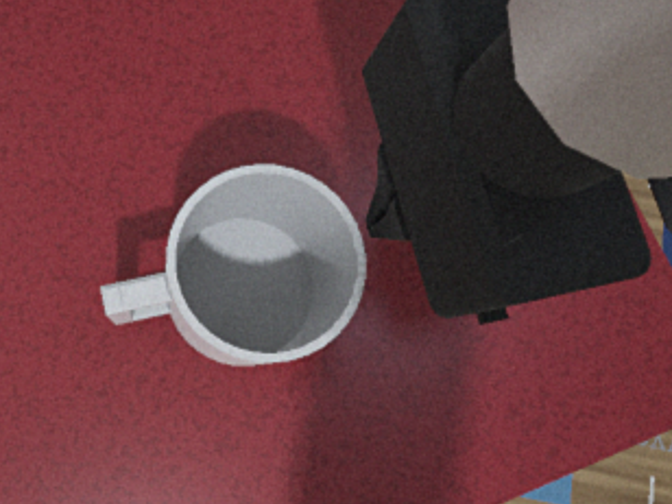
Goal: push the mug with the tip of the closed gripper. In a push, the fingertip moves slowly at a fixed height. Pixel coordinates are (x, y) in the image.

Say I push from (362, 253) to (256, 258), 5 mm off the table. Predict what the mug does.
It slides, and turns counterclockwise by about 10° (seen from above).
